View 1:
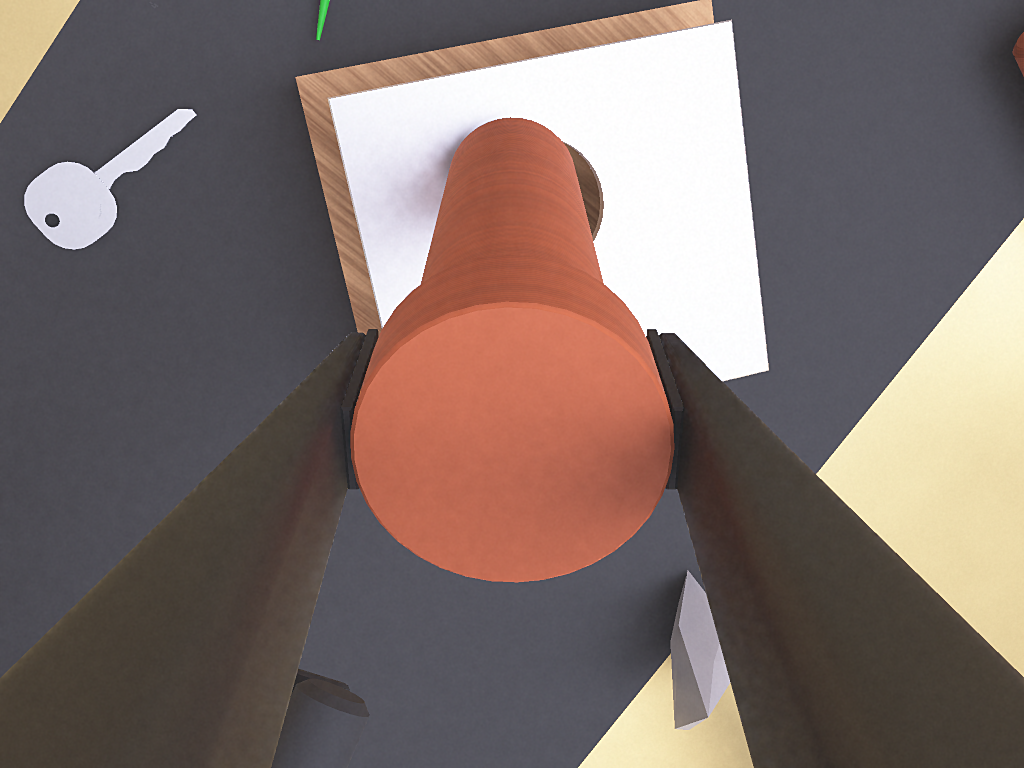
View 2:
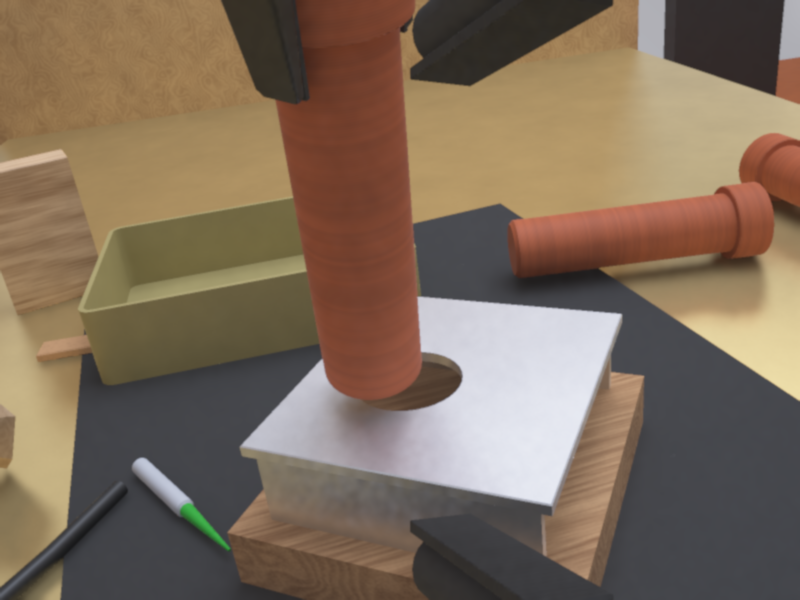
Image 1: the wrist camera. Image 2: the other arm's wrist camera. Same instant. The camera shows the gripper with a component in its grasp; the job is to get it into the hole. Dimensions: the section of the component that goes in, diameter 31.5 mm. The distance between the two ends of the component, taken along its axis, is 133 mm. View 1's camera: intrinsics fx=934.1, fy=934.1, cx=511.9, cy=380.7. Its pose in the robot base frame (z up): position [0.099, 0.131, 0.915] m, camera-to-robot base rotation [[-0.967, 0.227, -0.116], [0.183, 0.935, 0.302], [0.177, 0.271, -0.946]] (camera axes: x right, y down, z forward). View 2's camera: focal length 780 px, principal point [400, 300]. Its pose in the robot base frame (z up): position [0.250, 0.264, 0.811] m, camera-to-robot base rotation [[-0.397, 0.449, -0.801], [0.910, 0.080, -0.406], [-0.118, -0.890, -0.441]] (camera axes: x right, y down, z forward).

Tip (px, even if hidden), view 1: [512, 180]
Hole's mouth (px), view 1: [537, 207]
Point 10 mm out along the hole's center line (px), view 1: [545, 211]
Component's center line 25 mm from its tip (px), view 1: [512, 208]
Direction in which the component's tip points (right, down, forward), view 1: [0.00, -0.44, 0.90]
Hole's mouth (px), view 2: [408, 379]
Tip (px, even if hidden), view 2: [373, 367]
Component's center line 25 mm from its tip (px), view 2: [366, 310]
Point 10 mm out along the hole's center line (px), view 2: [405, 353]
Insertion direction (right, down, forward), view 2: [0.12, 0.89, 0.44]
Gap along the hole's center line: 7.3 mm
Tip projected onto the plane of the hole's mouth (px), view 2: [376, 386]
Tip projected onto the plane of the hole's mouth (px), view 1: [507, 178]

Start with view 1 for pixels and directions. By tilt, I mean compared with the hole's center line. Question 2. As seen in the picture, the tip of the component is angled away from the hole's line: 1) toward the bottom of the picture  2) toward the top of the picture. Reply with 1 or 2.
2

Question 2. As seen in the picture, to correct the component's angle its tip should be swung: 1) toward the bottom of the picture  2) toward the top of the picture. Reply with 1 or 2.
1

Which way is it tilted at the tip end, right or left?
right

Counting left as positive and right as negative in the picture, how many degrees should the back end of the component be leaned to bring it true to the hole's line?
-10.1°

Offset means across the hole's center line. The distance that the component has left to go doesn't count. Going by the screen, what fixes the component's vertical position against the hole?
Bring it lower

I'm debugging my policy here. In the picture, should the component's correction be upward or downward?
Downward
